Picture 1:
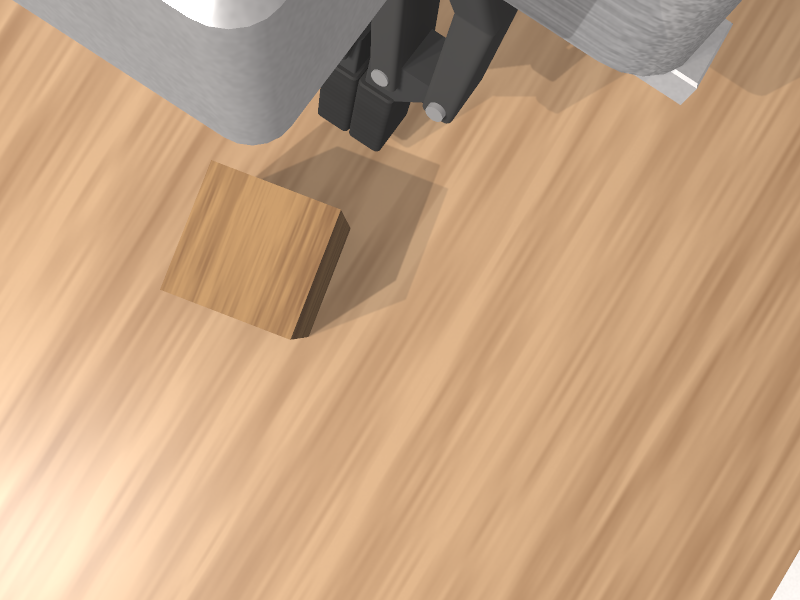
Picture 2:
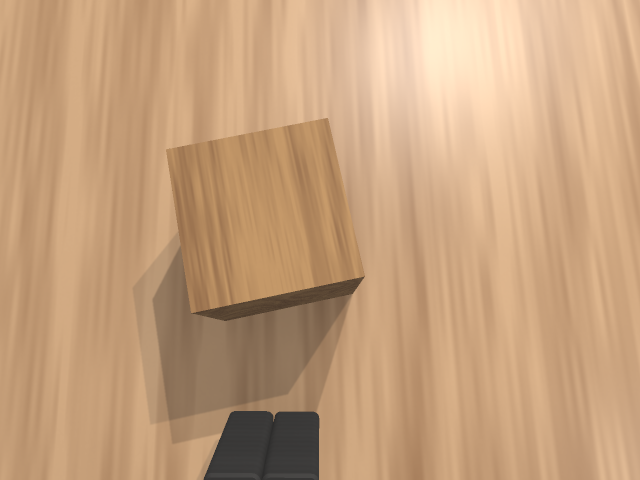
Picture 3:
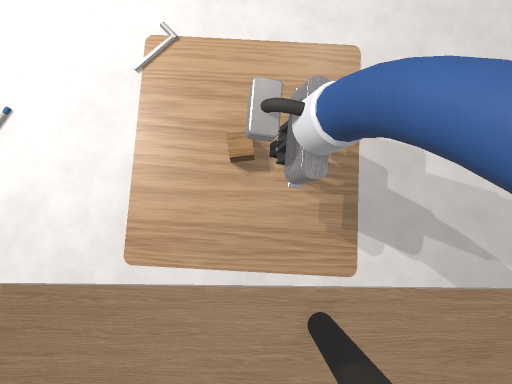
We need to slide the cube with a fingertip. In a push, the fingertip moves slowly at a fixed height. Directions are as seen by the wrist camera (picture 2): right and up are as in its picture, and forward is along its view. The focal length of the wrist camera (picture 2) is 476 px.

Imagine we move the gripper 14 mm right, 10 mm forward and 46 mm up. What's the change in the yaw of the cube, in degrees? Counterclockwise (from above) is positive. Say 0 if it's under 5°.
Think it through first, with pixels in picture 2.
The push goes from (274, 445) to (334, 245).
In picture 2, it goes mostly up.
The center of mass is at (270, 230). Projected to the push's height, it's at (274, 239).
The push's line passes right of the center of mass.
Pushing up, right of the center of mass, turns it counterclockwise.
Answer: 23
